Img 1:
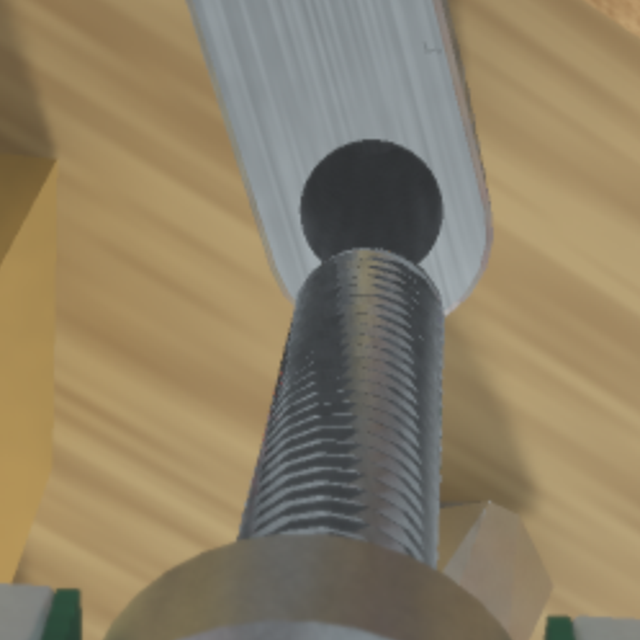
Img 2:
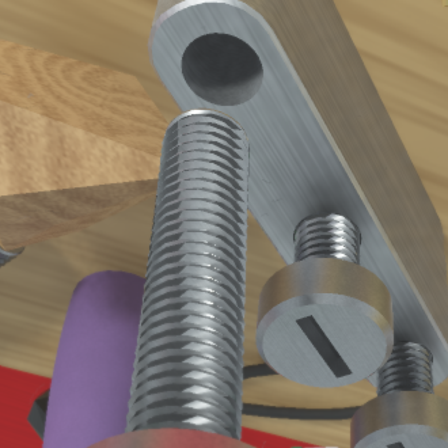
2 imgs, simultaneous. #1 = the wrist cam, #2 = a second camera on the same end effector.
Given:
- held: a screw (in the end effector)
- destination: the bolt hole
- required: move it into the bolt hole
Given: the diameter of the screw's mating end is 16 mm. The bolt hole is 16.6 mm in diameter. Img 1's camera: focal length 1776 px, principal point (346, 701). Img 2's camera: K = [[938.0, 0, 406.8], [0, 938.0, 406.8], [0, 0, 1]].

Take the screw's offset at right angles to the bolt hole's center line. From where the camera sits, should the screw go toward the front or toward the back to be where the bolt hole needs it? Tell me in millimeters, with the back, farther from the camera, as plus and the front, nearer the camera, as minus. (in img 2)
+2.4 mm

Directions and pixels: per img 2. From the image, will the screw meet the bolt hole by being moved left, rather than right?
No

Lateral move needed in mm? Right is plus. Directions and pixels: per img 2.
0.8 mm

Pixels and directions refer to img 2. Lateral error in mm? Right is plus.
-0.8 mm

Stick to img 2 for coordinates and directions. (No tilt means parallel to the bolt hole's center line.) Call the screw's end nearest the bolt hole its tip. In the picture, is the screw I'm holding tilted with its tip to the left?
Yes

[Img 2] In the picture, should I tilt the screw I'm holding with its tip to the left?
No

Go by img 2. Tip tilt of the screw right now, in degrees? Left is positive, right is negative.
+3°
